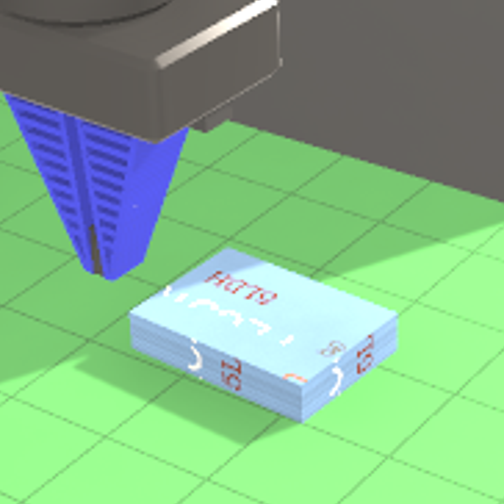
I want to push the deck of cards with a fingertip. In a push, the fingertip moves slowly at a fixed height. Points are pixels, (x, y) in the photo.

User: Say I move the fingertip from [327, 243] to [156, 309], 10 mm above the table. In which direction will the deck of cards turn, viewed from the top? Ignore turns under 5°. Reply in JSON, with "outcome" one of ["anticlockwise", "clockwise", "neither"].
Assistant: {"outcome": "anticlockwise"}
